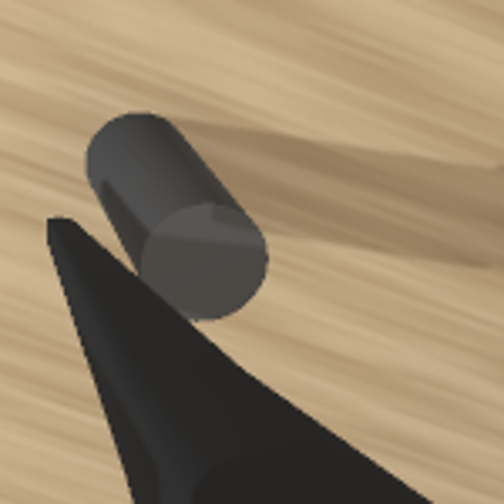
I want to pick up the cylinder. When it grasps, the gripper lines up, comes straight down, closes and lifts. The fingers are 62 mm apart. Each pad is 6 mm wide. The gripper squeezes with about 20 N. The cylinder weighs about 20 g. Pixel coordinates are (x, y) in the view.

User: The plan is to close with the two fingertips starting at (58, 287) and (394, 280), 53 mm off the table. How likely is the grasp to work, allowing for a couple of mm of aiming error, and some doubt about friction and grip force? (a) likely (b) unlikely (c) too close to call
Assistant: b
